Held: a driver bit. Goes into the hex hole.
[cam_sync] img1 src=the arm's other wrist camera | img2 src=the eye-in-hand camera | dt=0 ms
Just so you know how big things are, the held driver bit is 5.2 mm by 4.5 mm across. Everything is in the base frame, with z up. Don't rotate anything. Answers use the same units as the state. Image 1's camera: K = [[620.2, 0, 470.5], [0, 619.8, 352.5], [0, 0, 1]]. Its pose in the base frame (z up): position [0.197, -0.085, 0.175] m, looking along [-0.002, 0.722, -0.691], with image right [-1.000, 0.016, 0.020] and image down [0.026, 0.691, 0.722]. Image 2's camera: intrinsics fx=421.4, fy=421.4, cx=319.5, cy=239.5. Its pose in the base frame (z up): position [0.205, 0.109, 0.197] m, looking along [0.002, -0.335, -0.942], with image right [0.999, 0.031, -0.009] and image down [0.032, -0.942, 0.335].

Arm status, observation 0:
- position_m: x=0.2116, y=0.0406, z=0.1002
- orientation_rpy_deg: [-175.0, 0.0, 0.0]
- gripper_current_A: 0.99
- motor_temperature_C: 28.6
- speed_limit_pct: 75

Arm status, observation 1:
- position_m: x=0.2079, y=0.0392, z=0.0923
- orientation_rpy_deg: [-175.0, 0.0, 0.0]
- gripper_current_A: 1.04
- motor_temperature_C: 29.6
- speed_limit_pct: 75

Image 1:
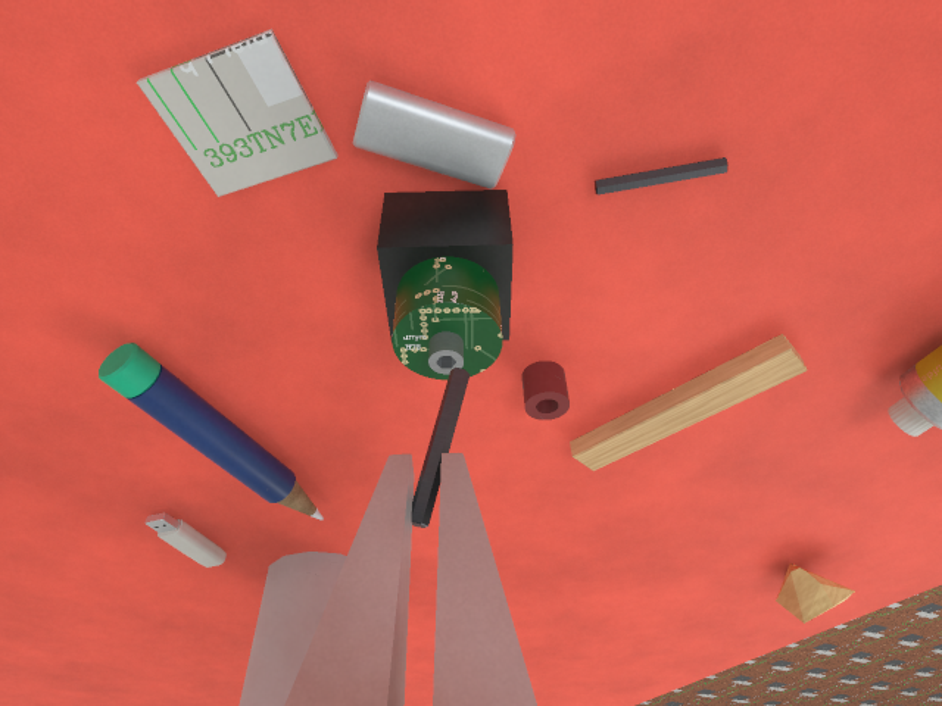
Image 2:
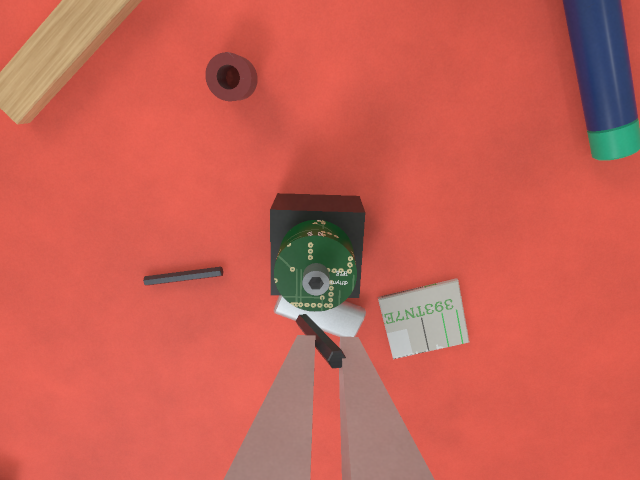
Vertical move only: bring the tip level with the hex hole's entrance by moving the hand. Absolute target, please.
x=0.2079, y=0.0392, z=0.0807

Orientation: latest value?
[-175.0, 0.0, 0.0]
